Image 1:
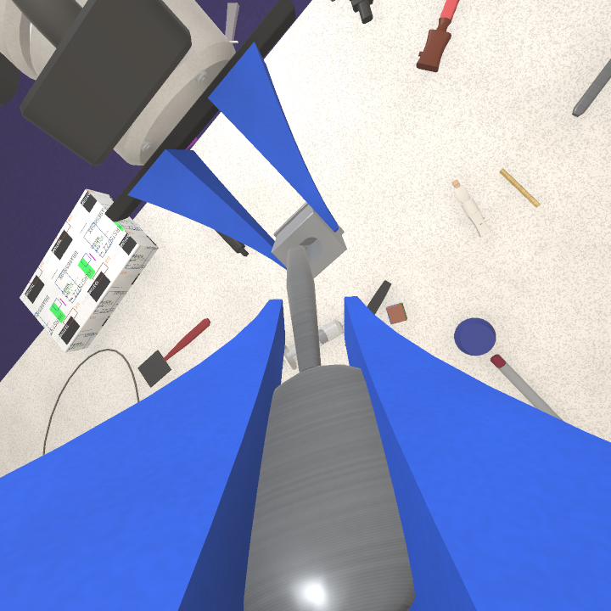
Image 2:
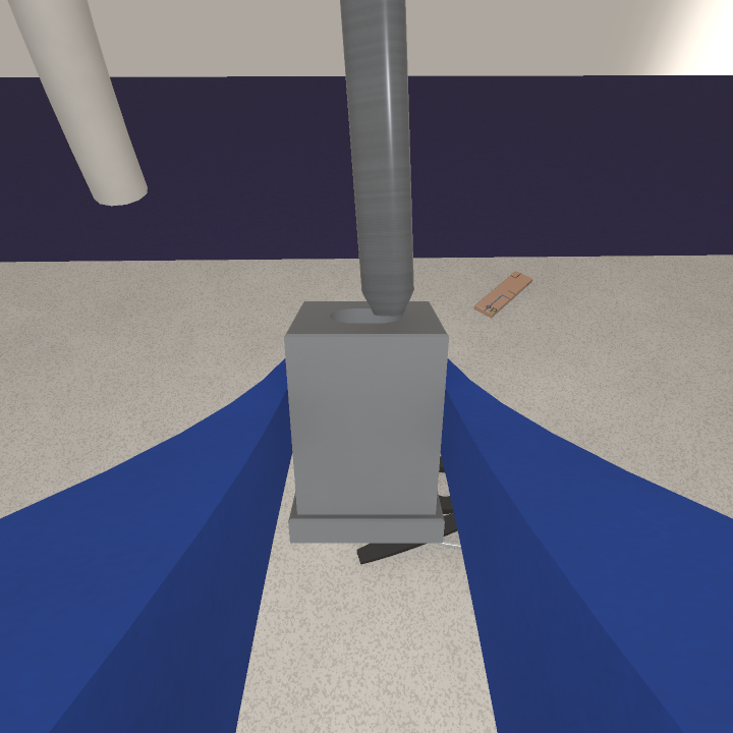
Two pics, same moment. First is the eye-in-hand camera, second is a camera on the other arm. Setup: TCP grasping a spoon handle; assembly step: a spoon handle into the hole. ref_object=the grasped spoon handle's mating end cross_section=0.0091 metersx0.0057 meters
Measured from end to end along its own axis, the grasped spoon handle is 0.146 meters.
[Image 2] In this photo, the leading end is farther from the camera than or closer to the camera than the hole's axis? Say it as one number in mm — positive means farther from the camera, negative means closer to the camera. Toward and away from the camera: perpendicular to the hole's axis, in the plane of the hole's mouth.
-4.1
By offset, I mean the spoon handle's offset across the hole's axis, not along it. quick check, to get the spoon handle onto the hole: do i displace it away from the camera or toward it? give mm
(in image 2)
away from the camera, 4.1 mm
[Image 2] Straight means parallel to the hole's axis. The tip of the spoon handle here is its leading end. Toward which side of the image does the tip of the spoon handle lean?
Right
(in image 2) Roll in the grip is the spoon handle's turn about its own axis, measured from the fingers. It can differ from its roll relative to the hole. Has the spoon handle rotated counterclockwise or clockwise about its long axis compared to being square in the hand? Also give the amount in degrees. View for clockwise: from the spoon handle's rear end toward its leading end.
17.8° counterclockwise
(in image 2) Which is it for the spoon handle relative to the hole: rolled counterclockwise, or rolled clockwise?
Clockwise
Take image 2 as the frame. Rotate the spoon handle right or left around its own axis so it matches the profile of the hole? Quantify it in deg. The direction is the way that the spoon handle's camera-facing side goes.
23.2° right
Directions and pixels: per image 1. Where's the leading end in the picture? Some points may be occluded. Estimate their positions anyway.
[296, 250]
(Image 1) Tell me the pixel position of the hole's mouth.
[309, 250]
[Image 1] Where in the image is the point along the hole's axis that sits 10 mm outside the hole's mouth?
[309, 256]
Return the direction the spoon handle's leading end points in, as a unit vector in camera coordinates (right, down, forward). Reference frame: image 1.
[-0.05, -0.36, 0.93]
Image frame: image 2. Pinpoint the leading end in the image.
[388, 313]
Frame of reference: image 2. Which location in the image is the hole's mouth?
[366, 315]
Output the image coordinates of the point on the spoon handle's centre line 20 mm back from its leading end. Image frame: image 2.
[382, 189]
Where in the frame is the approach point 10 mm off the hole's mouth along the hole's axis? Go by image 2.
[366, 260]
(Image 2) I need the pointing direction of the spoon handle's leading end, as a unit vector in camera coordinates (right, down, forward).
[0.07, 0.93, 0.37]
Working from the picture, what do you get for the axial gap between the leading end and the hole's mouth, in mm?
1.5
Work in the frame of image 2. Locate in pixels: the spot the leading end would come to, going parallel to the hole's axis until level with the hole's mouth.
[388, 321]
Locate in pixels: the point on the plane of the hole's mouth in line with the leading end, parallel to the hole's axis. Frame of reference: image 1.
[296, 250]
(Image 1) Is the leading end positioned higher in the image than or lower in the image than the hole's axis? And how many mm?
0.4 mm higher
